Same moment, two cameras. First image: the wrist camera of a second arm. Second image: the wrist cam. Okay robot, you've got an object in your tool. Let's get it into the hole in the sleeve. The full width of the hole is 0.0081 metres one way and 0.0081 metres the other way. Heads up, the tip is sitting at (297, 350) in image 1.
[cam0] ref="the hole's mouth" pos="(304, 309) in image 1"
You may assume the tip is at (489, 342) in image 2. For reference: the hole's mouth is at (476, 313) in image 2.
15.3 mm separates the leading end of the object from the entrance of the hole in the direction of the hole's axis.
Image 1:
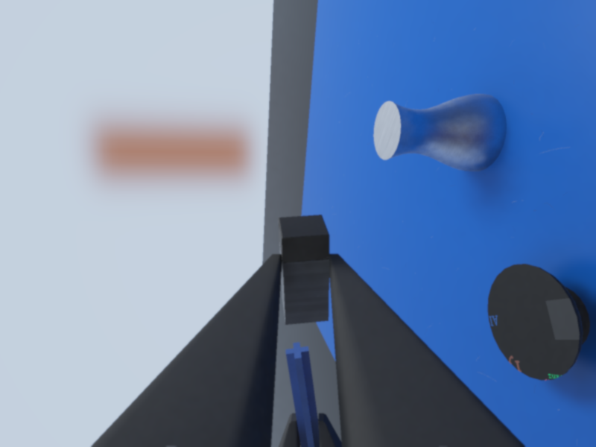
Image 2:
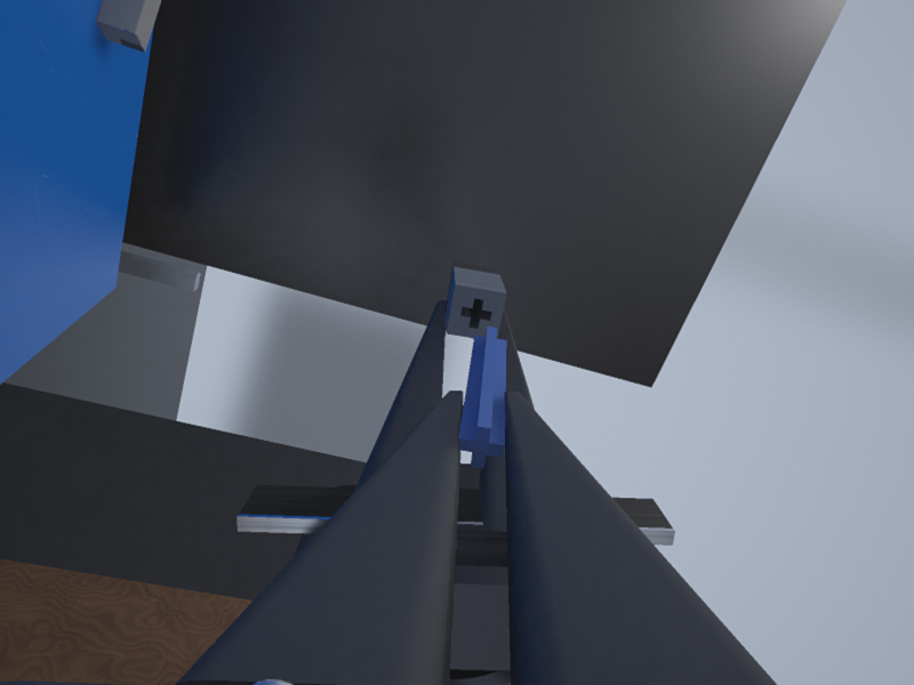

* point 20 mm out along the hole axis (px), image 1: (305, 354)
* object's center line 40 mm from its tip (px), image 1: (309, 432)
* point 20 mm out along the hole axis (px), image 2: (480, 337)
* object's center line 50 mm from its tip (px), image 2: (480, 446)
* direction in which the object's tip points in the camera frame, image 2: [0.08, -0.35, 0.93]
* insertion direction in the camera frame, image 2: [-0.02, -0.32, 0.95]
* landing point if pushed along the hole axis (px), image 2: (485, 323)
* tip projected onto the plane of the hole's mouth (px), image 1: (296, 314)
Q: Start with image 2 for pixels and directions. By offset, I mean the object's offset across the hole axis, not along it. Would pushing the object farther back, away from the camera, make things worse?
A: Yes
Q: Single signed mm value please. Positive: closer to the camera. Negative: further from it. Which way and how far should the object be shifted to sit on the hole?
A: 3
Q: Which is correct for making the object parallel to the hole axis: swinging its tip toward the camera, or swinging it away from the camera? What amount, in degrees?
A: away, 1 degree
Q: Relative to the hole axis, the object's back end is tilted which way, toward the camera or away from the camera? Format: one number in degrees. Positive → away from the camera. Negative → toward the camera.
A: +1
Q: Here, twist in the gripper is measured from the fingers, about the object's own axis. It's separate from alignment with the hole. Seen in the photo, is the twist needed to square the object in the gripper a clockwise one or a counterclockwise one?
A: It's a counterclockwise twist.
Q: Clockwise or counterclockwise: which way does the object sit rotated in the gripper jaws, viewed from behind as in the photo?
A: Clockwise
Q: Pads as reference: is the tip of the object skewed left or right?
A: right
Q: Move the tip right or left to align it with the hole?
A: left
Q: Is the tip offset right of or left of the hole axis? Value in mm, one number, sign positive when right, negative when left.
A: +2
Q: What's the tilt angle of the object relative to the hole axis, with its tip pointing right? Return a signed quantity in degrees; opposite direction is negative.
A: +6
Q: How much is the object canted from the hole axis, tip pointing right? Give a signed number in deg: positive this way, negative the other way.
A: +6
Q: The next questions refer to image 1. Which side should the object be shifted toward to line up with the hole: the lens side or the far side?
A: the far side
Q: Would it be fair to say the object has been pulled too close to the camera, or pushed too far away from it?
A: pulled
